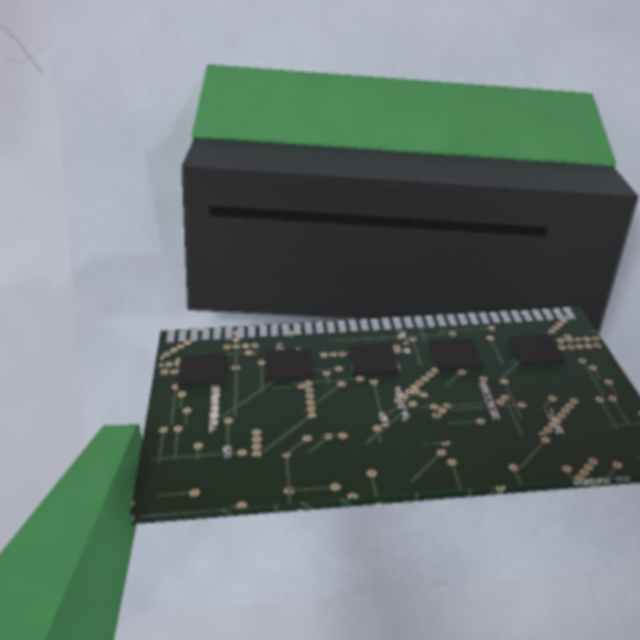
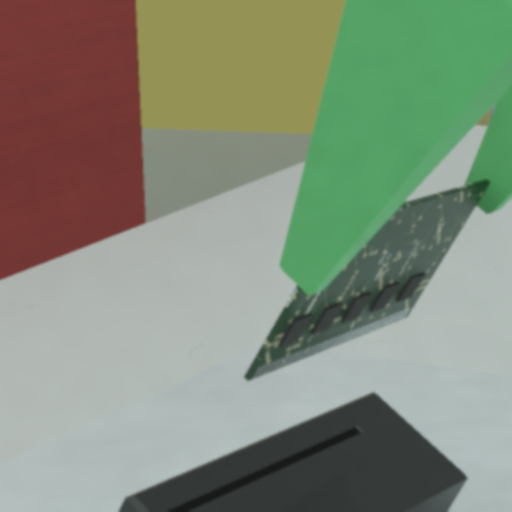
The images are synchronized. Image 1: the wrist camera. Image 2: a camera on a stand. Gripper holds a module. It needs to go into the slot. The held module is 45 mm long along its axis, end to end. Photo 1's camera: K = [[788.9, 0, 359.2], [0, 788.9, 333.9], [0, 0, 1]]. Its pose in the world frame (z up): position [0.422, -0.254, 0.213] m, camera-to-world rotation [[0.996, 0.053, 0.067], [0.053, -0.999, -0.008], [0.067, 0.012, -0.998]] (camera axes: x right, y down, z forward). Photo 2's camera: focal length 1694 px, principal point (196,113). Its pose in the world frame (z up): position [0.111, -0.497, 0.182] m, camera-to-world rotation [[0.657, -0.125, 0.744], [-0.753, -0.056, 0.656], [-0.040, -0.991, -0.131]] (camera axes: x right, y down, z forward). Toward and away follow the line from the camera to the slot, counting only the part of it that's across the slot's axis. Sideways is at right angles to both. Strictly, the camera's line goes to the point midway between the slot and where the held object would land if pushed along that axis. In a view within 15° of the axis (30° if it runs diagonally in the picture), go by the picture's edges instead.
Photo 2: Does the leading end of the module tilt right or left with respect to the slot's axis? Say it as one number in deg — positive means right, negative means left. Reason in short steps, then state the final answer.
Leading end at (331,345)
30 mm back along its center line: (388,249)
If it were straight, that would be at (381,250)
The difference has a component of 5.9 px right
At about 4.24 px/mm, that's 5.9 / 4.24 = 1.4 mm
Its rear end leans asin(1.4 / 30) = 3° that way, so its leading end points left
Answer: -3
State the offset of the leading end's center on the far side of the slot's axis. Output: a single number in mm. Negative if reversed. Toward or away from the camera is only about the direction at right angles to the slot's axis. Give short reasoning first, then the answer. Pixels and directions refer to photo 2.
Photo 2: leading end at (331,345), slot at (271,468)
Photo 1: leading end at (376,321), slot at (380,222)
Let g be the gap along the axis, d the offset away from photo 2's camera, and s the offset to the right in photo 2
s ≈ -1.2 mm
In photo 2 it looks 33.1 mm out along the axis: 0.8 g + 0.6 d = 33.1
In photo 1 it looks -3.1 mm across the axis (right is positive): 0.98 d + 0.22 s = -3.1
Solving: g = 43.5 mm, d = -2.9 mm
Answer: -2.9
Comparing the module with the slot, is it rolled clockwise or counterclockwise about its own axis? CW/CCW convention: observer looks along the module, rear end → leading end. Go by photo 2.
Counterclockwise
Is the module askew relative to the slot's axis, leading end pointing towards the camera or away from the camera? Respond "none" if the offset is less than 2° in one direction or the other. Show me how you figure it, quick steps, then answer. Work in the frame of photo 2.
If it were straight, the module would be seen about 58° from end-on
It's seen about 63° from end-on
Its rear end leans 63 - 58 = 5° away from the camera, so its leading end points towards the camera
Answer: Towards
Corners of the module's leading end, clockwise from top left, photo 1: (169,329), (571,306), (569,314), (171,336)
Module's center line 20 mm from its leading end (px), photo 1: (393,387)
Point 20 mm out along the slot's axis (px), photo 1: (385,262)
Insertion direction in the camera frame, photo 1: [-0.03, -0.53, 0.84]
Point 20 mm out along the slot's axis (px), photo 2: (301,411)
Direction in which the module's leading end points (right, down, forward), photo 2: [-0.43, 0.82, 0.39]
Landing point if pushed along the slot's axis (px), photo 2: (263,472)
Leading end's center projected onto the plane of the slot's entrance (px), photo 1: (367,222)
